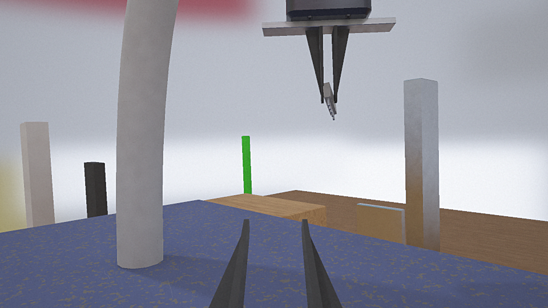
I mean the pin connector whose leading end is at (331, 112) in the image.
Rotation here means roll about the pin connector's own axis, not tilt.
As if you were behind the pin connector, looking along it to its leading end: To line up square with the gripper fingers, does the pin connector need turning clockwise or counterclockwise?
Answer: Counterclockwise
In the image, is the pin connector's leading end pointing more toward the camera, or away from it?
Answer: Toward
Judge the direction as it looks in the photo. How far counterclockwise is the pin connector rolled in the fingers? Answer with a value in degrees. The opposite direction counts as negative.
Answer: 18
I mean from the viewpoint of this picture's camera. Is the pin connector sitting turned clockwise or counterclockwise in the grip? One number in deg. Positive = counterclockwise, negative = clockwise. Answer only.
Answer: 18
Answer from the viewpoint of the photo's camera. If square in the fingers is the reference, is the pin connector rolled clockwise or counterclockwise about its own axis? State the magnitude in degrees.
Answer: 18 deg counterclockwise
